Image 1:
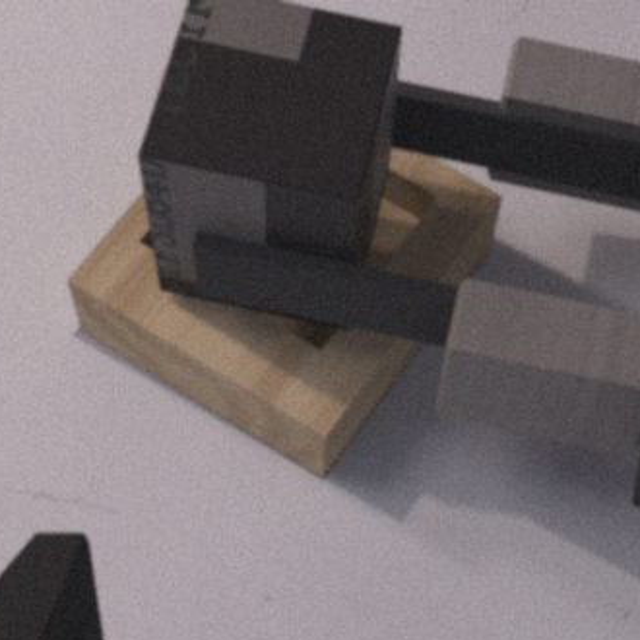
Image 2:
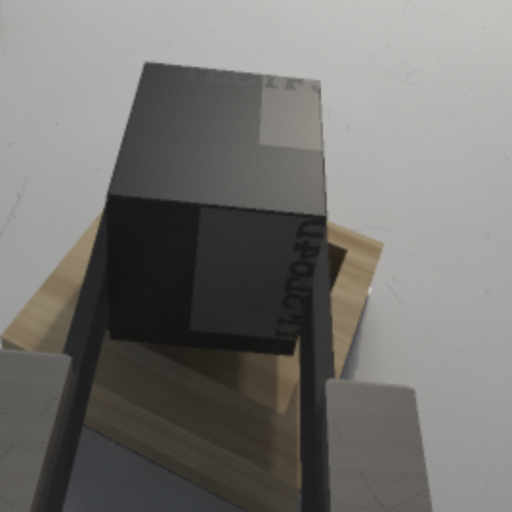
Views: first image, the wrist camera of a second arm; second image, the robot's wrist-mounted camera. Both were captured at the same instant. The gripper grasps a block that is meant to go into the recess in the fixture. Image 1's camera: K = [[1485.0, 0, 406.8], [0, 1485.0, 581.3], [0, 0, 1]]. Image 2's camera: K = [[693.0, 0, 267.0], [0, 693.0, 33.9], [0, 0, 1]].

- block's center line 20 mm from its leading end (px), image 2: (217, 208)
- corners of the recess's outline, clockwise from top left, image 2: (189, 185), (348, 250), (283, 414), (93, 322)
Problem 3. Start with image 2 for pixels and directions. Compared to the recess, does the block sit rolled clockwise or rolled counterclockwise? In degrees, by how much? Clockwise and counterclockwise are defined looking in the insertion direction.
21° counterclockwise
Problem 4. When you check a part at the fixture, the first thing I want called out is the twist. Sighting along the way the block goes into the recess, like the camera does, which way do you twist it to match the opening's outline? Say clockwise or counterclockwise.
clockwise
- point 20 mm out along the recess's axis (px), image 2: (238, 222)
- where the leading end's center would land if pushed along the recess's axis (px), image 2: (210, 275)
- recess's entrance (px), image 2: (230, 283)
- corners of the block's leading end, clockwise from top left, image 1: (209, 137), (386, 175), (347, 330), (162, 290)
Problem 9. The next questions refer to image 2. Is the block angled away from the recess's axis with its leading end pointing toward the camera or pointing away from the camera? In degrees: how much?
0°
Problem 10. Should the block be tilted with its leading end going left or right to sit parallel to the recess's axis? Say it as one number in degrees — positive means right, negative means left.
0
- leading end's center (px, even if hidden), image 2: (210, 270)
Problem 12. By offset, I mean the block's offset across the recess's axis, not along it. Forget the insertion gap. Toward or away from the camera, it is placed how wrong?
Too far away from the camera
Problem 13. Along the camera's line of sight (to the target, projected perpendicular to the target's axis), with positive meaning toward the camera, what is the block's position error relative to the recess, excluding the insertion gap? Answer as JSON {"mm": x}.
{"mm": -1}
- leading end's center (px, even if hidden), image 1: (277, 231)
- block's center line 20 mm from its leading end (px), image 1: (275, 166)
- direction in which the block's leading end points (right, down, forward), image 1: [-0.07, 0.35, 0.94]
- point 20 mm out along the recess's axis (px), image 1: (290, 153)
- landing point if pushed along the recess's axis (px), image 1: (277, 236)
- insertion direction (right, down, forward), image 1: [-0.07, 0.35, 0.94]
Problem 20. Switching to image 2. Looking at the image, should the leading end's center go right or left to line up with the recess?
right
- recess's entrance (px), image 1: (290, 218)
